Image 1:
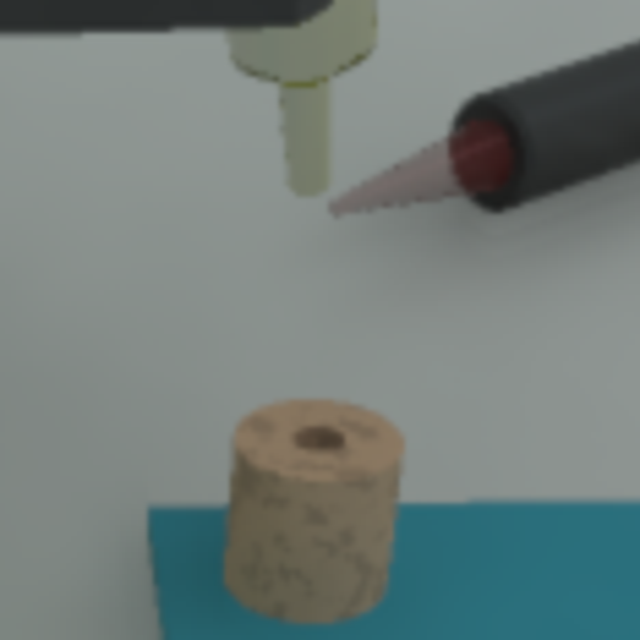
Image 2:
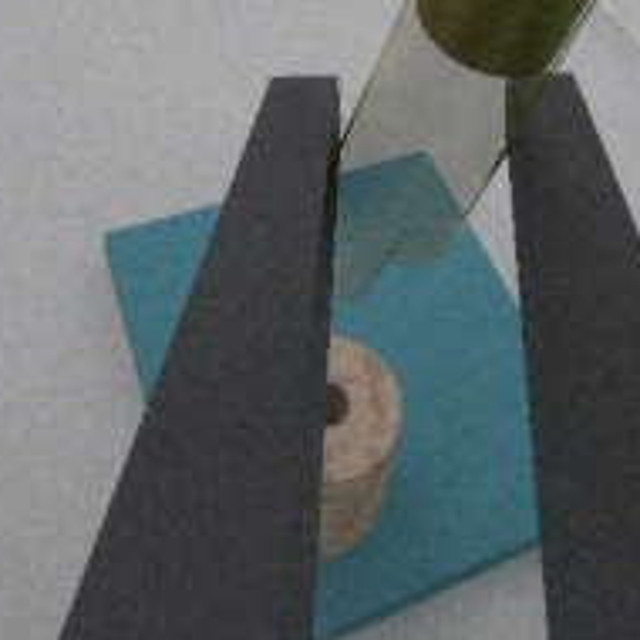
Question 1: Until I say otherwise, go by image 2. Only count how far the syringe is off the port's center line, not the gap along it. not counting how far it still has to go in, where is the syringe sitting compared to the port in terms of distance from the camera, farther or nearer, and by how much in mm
nearer, 3 mm

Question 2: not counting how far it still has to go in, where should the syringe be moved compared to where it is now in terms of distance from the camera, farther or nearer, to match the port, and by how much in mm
farther, 3 mm

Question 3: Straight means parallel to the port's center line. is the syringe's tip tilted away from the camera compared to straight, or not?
yes

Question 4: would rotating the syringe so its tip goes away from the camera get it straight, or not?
no

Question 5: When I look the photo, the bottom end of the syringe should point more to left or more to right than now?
right
